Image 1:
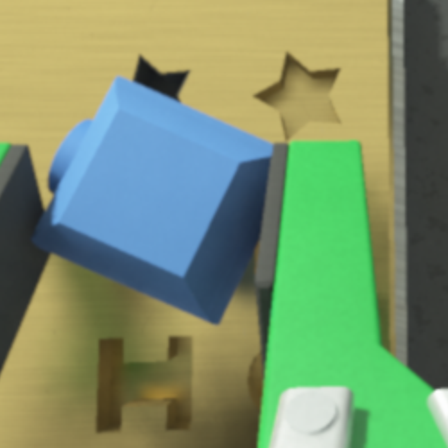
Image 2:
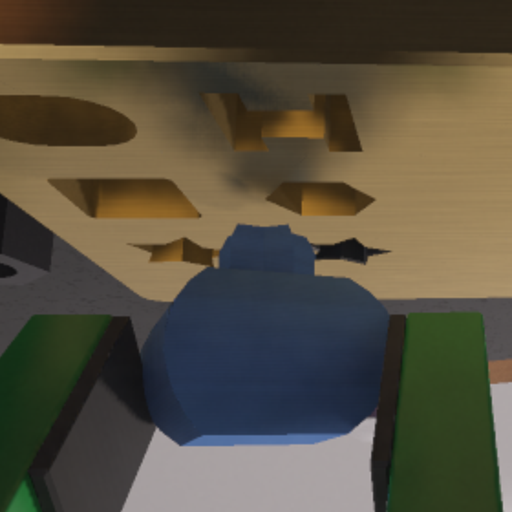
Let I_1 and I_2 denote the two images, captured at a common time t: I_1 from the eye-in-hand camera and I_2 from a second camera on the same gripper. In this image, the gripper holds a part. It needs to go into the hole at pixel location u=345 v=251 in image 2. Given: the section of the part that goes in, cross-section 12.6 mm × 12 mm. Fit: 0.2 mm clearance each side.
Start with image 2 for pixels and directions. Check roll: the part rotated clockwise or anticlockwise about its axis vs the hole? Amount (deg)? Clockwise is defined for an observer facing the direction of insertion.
Clockwise, 25°
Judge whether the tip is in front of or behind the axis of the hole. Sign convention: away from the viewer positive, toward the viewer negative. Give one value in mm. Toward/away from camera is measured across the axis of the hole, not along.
-18
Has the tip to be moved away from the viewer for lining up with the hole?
Yes
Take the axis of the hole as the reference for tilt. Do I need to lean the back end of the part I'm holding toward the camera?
Yes.
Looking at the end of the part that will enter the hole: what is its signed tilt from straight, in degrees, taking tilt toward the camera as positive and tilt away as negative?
2°
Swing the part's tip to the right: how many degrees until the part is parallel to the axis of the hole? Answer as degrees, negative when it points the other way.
+1
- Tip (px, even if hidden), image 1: (194, 209)
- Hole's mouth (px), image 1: (152, 96)
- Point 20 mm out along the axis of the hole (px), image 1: (120, 72)
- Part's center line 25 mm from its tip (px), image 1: (156, 194)
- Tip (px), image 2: (266, 233)
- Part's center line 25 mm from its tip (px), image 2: (263, 416)
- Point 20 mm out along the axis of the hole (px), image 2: (342, 376)
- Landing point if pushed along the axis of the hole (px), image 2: (267, 210)
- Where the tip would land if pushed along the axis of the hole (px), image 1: (198, 210)
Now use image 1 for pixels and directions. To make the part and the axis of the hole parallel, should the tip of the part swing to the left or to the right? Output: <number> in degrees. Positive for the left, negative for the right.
+1
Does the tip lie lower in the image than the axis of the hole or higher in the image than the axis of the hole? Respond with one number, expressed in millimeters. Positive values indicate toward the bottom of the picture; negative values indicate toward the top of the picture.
+19
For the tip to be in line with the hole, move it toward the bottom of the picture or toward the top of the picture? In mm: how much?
Up, 19 mm
